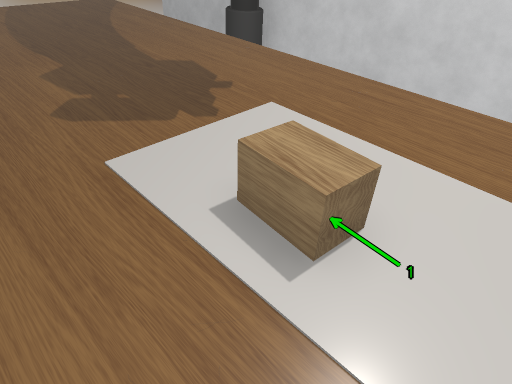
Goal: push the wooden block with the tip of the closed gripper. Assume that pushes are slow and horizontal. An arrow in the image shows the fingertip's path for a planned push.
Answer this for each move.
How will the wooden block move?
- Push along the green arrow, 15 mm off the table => It slides along with almost no turn.
